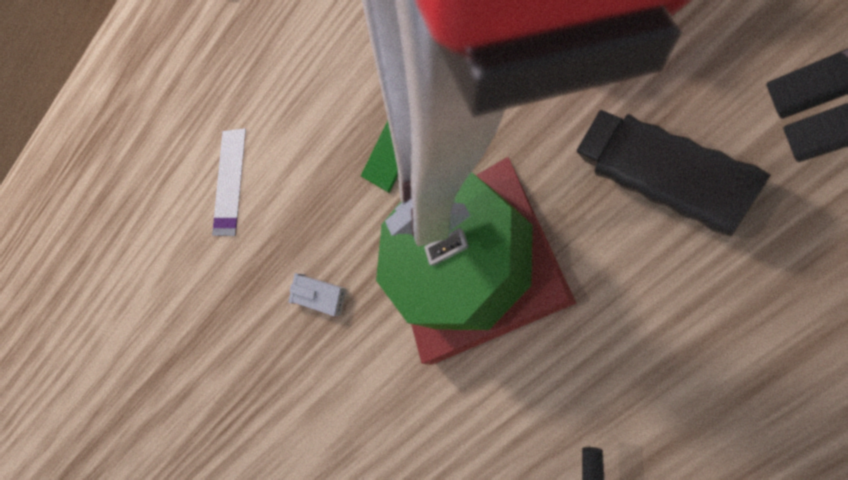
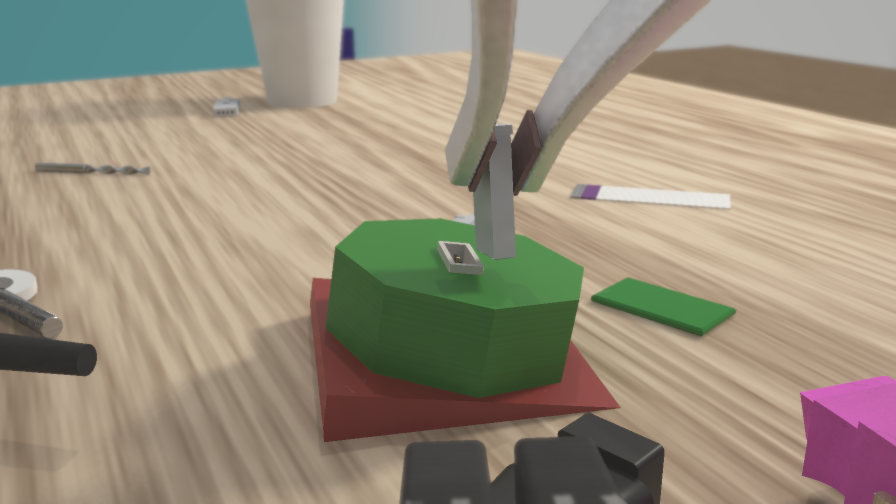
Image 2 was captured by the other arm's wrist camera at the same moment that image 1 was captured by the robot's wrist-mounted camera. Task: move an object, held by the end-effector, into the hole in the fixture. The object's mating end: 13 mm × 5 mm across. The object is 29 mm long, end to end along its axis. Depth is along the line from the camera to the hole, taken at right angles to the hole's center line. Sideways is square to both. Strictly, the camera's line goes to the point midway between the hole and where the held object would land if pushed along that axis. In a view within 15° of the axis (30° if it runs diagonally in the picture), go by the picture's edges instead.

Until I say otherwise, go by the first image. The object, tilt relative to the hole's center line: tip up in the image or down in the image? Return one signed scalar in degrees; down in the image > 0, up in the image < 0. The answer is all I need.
-14
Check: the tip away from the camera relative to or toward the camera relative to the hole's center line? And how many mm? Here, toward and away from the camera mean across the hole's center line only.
1 mm toward
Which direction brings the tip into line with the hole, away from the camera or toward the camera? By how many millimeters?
1 mm away
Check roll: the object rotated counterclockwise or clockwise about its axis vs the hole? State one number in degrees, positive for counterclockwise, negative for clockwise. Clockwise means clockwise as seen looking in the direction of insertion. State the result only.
+4
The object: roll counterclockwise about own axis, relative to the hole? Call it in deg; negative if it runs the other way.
+4
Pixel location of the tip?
[454, 219]
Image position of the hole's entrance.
[444, 246]
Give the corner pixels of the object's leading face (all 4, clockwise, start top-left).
[438, 223], [464, 203], [471, 215], [444, 235]
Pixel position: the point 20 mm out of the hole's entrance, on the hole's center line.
[414, 231]
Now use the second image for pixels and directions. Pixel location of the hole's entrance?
[460, 253]
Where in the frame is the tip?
[495, 254]
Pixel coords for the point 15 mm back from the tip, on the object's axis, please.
[492, 186]
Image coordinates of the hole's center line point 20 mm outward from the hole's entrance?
[474, 169]
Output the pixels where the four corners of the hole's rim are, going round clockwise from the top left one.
[443, 242], [465, 244], [478, 264], [454, 262]
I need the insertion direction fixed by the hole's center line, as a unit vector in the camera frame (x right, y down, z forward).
[-0.16, 0.94, 0.31]
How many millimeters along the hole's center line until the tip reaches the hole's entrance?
3 mm
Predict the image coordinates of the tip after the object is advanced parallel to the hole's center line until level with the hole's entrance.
[492, 268]
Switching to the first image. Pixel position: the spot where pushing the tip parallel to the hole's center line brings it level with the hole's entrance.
[459, 222]
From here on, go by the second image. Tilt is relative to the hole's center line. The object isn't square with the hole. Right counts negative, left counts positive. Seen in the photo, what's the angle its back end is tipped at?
13°
